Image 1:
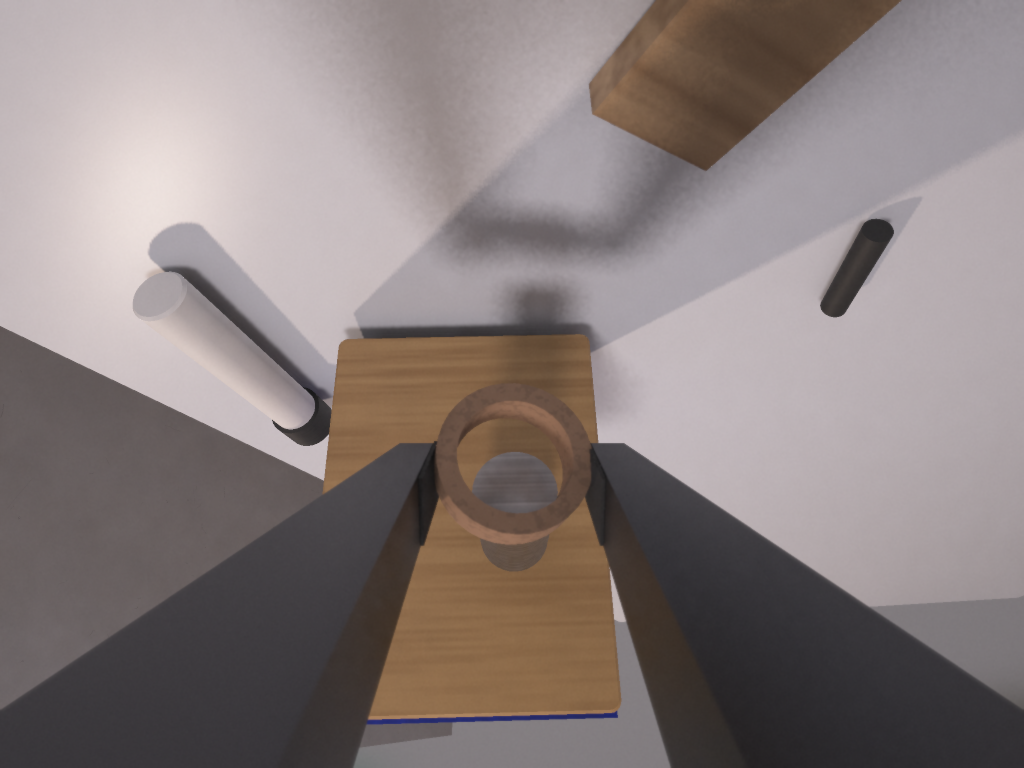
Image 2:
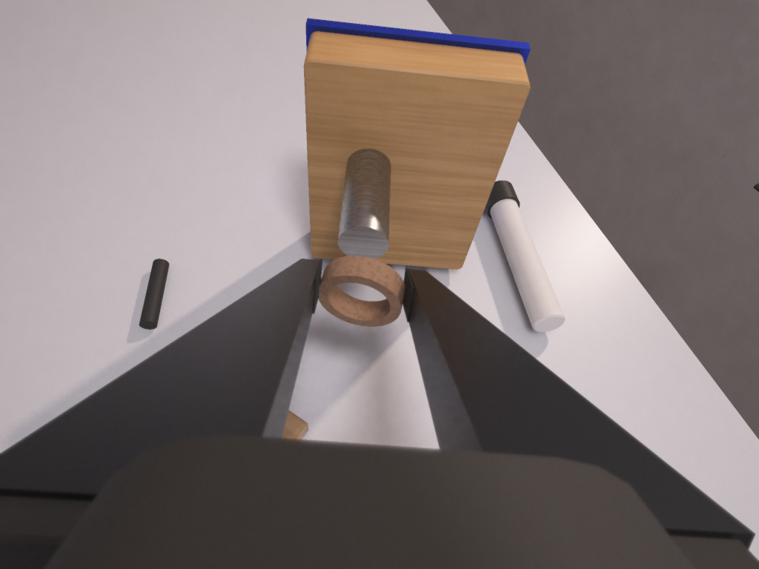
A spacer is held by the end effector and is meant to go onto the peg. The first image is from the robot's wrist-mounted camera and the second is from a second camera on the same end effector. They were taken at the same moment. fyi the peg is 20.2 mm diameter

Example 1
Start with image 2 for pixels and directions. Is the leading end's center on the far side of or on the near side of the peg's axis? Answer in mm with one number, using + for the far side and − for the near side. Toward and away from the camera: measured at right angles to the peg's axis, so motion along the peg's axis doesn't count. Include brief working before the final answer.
Image 2: leading end at [364, 282], peg at [363, 244]
Image 1: leading end at [508, 469], peg at [514, 492]
Let g be the gap along the axis, d the offset away from image 2's camera, and s the offset to the right in image 2
s ≈ 1.5 mm
In image 2 it looks 14.3 mm out along the axis: 0.76 g + 0.65 d = 14.3
In image 1 it looks 4.6 mm out along the axis: 0.29 g + 0.96 d - 0.06 s = 4.6
Solving: g = 19.7 mm, d = -1.1 mm
Final answer: -1.1
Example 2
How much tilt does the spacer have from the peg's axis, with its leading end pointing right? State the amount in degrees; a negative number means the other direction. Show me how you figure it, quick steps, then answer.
Leading end at [364, 282]
10 mm back along its center line: [358, 304]
If it were straight, that would be at [362, 305]
The difference has a component of 4.6 px left
At about 2.79 px/mm, that's 4.6 / 2.79 = 1.6 mm
Its tail end leans asin(1.6 / 10) = 9° that way, so its leading end points right
Final answer: 9
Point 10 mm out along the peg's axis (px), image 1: [515, 479]
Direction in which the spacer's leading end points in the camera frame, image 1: [-0.16, 0.43, 0.89]
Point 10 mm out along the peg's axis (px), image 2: [361, 263]
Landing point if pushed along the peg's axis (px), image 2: [367, 242]
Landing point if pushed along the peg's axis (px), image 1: [508, 496]
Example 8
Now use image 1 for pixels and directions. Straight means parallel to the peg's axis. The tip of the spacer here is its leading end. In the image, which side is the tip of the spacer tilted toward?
Left
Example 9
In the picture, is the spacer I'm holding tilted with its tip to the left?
Yes
